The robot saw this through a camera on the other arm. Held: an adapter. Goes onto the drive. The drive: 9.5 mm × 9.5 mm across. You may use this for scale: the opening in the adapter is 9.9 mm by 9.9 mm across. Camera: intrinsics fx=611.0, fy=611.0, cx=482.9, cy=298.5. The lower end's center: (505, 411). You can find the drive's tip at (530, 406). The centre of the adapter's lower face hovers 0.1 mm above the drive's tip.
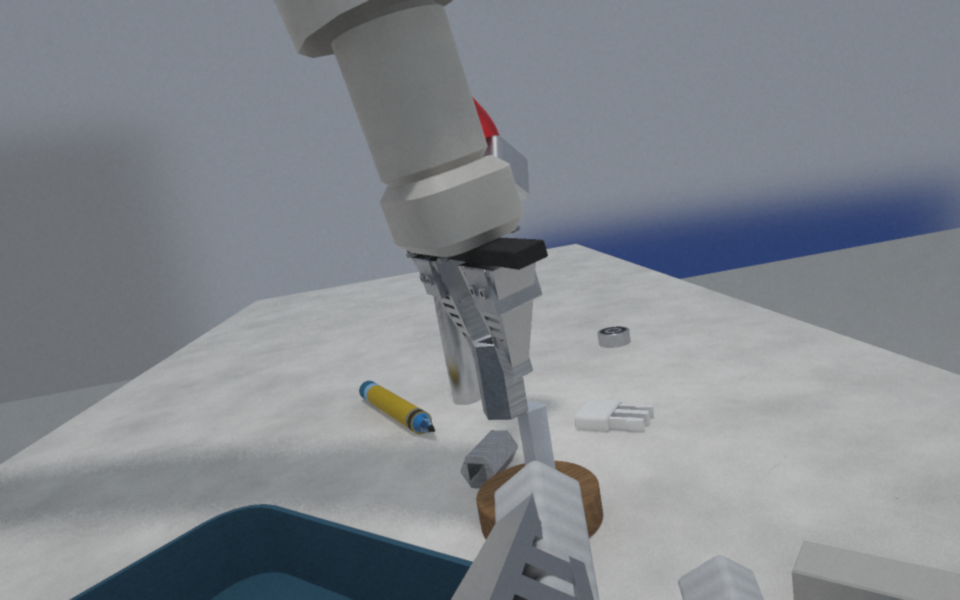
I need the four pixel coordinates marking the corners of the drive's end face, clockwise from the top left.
(515, 406), (533, 400), (546, 405), (527, 412)
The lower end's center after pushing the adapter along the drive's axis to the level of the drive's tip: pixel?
(505, 412)
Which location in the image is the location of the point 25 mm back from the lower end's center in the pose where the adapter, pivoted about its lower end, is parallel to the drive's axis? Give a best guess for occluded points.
(496, 354)
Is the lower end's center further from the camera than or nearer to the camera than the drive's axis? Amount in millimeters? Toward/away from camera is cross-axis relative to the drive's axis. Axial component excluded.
nearer, 2 mm
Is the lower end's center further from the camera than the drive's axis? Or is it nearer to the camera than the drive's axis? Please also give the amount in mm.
nearer, 2 mm
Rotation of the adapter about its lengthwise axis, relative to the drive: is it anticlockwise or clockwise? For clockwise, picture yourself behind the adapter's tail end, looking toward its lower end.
anticlockwise
